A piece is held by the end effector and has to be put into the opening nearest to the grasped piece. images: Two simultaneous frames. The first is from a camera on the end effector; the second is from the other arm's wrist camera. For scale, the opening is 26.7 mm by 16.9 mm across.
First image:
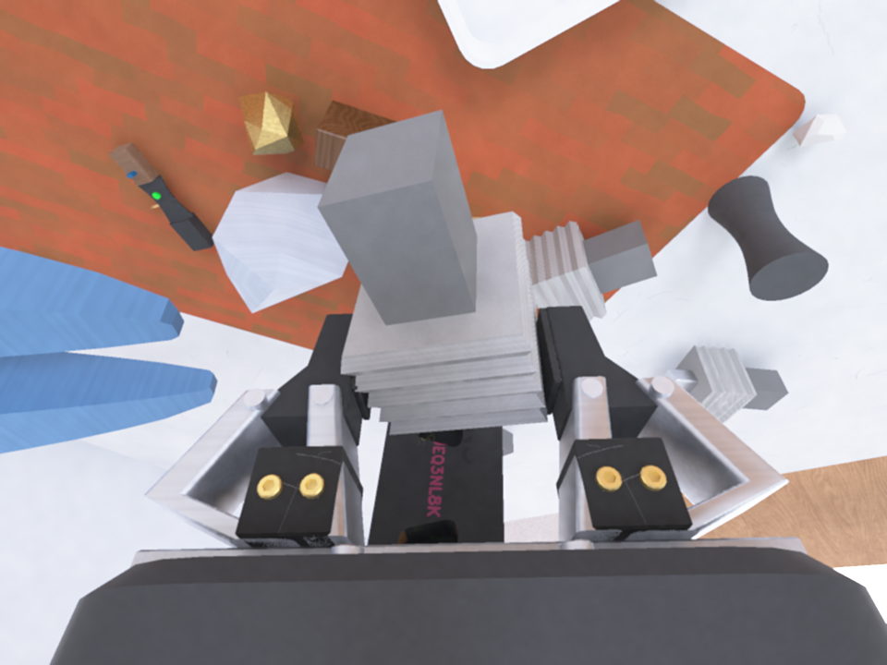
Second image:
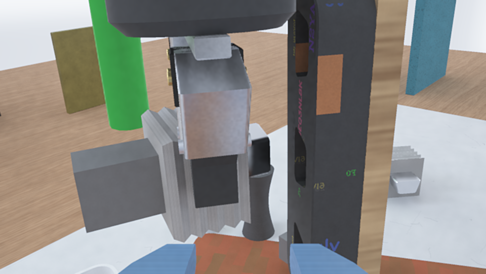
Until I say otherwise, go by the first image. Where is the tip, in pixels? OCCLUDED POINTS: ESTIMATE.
(479, 391)

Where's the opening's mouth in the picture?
(439, 410)

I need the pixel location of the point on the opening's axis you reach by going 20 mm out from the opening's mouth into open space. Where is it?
(436, 377)

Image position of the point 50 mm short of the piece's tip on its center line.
(433, 277)

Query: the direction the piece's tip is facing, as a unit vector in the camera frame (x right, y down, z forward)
[0.28, 0.63, 0.72]

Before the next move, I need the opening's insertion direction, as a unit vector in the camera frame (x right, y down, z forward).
[0.04, 0.64, 0.77]

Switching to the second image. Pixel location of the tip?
(263, 150)

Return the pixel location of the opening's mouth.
(300, 160)

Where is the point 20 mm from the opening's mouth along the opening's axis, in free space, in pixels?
(255, 165)

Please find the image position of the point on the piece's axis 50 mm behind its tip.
(156, 174)

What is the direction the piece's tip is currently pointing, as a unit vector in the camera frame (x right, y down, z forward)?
[0.91, -0.19, 0.36]

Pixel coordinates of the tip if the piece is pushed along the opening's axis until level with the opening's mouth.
(291, 147)

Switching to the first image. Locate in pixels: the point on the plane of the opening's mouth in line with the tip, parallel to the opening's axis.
(478, 412)

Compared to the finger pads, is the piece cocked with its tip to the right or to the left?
Right

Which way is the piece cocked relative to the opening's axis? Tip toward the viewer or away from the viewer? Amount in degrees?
Toward, 1.0 deg

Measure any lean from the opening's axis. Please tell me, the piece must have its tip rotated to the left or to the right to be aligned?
To the left.

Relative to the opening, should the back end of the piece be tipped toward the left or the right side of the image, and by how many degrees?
Toward the right side, 13.7 degrees
